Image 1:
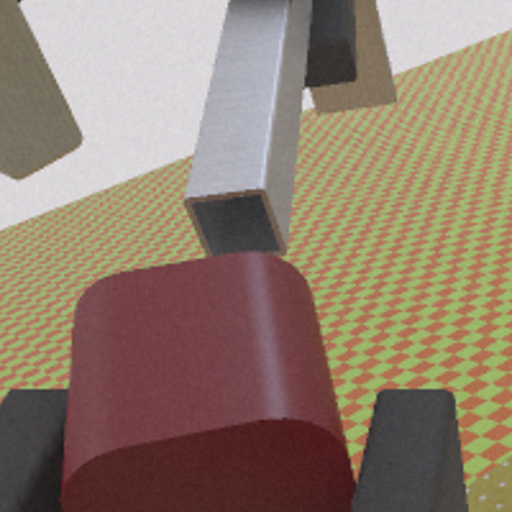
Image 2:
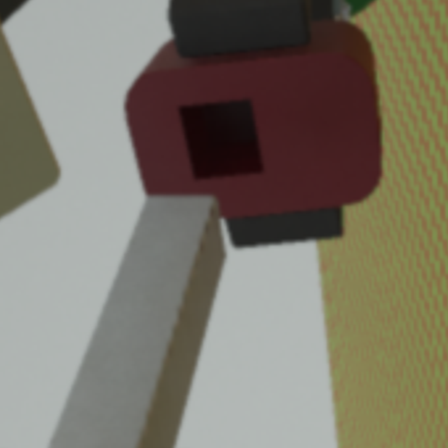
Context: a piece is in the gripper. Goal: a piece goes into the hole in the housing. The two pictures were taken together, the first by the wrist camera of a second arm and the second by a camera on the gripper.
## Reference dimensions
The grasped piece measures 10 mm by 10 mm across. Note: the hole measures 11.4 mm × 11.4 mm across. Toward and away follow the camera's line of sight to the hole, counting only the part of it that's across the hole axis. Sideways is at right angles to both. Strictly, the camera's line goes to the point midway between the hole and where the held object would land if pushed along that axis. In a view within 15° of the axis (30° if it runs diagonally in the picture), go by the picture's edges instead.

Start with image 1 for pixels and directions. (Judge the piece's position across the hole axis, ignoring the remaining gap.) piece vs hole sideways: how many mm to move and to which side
5 mm, left
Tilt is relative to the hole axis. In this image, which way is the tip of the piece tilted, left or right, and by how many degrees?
Left, 9 degrees
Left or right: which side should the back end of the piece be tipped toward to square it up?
Left
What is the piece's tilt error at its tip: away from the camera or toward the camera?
The tip is off by 5° away from the camera.
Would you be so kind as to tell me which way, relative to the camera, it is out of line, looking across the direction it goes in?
Toward the camera
